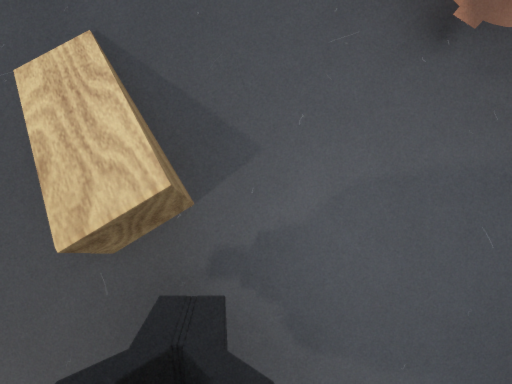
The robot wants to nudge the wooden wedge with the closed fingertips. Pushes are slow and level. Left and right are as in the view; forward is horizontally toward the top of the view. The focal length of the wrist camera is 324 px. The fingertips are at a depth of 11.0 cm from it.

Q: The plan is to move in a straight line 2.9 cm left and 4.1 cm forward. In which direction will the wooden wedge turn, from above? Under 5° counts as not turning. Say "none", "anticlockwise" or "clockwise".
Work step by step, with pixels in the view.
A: The push goes from [194, 322] to [119, 202].
In the view, it goes mostly up.
The center of mass is at [102, 152]. Projected to the push's height, it's at [75, 134].
The push's line passes through the center of mass.
Pushing up, through the center of mass, slides it with almost no turn.
Answer: none
